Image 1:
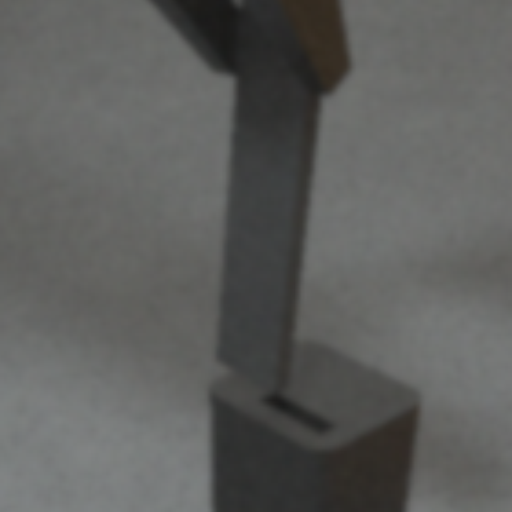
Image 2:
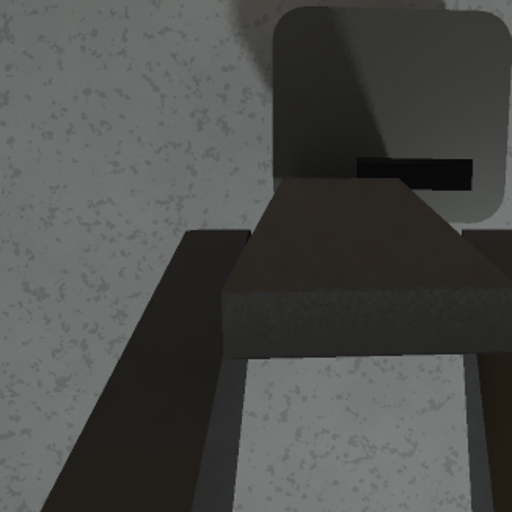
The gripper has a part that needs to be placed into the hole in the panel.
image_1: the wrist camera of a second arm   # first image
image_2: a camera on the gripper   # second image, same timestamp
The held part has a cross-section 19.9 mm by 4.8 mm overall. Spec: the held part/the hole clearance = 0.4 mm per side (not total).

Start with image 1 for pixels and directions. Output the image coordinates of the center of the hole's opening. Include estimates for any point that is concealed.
[297, 412]
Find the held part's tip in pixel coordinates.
[251, 374]
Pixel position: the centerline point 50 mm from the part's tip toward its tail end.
[270, 162]
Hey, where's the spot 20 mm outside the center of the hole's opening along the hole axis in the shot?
[300, 335]
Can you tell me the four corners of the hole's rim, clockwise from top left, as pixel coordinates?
[257, 400], [275, 391], [338, 426], [320, 435]
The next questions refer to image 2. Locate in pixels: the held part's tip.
[340, 192]
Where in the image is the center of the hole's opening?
[414, 174]
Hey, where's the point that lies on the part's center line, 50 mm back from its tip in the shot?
[349, 231]
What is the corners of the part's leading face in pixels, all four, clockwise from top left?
[282, 179], [398, 177], [398, 205], [282, 206]
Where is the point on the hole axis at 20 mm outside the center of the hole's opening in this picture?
[422, 191]
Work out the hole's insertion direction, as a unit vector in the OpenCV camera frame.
[-0.04, -0.22, 0.97]
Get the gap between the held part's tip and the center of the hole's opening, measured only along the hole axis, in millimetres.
5.8 mm
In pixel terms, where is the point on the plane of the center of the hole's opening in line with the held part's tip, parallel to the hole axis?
[341, 187]
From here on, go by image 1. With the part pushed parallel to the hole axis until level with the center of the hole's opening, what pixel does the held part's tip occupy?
[251, 395]
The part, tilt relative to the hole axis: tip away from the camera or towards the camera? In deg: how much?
towards, 1 deg
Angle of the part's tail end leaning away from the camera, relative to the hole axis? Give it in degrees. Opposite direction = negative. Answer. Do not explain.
1
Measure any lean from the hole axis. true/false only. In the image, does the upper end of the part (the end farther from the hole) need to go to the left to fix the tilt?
true
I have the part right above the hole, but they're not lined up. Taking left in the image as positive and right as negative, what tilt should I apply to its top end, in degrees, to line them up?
4°
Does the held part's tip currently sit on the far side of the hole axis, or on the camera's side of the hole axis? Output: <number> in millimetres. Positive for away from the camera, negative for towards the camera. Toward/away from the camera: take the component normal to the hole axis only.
7.5
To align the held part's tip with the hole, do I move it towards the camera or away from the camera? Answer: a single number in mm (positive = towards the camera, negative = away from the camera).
7.5
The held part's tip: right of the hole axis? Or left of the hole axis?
left
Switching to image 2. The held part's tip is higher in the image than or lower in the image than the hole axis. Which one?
lower
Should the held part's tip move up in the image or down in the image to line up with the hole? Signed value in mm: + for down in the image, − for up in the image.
-2.3
